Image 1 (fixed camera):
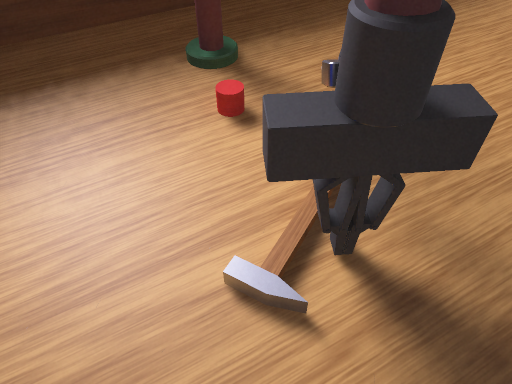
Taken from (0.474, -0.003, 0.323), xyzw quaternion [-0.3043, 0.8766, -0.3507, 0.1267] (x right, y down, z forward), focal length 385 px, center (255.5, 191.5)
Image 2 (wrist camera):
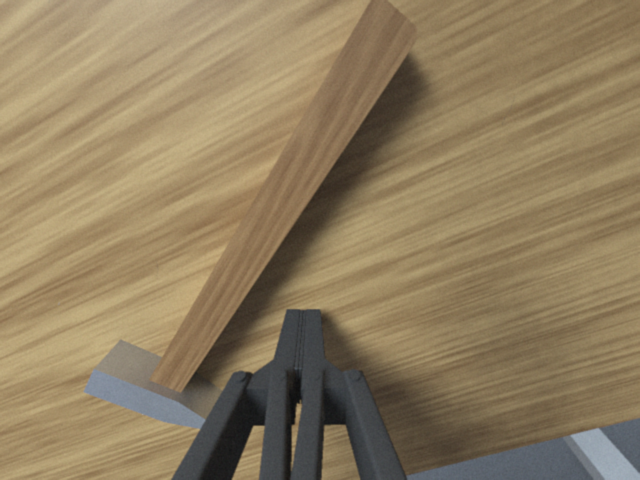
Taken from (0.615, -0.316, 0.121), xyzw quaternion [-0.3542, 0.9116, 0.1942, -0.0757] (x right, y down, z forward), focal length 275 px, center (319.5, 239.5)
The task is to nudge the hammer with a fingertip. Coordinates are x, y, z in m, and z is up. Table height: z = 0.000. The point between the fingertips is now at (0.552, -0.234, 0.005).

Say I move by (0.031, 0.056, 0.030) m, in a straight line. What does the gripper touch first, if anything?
Nothing

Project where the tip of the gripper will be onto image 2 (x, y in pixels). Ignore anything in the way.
(172, 404)
